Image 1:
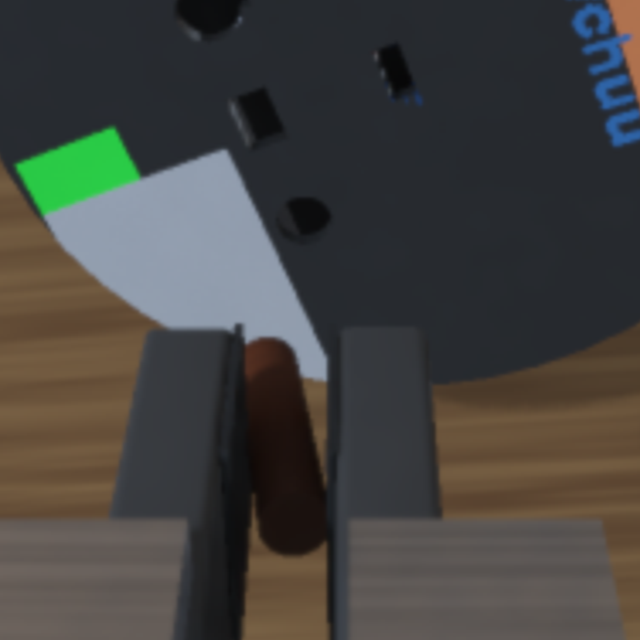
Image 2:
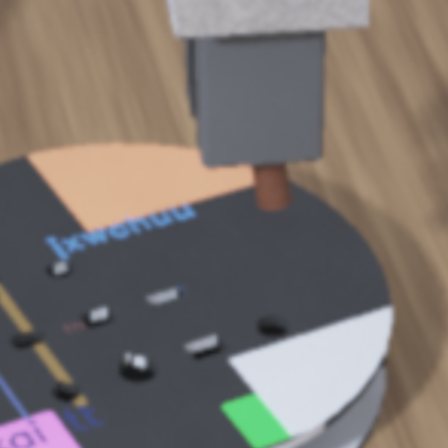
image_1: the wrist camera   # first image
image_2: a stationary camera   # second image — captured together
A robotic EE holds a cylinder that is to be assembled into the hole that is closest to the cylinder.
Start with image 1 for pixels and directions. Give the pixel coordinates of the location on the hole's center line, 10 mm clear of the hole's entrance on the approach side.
x=302, y=261

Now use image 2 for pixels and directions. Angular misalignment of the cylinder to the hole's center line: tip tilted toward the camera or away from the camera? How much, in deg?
Toward, 5°

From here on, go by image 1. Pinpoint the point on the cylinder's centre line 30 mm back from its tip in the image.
x=291, y=507

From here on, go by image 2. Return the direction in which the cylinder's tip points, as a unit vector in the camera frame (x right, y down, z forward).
[0.11, 0.75, 0.65]

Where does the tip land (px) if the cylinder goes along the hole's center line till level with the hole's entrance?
x=268, y=336

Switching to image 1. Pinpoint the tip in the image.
x=266, y=364

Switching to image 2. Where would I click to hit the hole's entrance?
x=273, y=326

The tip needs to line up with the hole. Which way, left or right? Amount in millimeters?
Right, 0.8 mm

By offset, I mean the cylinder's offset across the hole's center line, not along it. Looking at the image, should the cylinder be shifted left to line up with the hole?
No

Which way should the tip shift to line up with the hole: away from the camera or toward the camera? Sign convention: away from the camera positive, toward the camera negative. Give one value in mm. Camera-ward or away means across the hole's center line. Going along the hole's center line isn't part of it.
3.4

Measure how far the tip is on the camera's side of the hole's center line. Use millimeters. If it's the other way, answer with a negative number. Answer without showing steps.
3.4

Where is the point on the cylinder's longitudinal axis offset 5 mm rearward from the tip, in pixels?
x=271, y=178

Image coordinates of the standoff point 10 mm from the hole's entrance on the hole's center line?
x=274, y=287

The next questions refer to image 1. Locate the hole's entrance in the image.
x=304, y=220

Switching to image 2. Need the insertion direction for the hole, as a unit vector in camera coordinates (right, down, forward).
[-0.08, 0.69, 0.72]

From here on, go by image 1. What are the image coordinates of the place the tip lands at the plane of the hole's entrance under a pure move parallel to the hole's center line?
x=278, y=211

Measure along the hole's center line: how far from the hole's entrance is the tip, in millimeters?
33.5 mm

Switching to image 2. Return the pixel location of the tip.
x=274, y=201

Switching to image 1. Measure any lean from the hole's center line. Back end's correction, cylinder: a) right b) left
b

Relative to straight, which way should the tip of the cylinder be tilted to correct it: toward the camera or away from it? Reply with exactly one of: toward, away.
toward
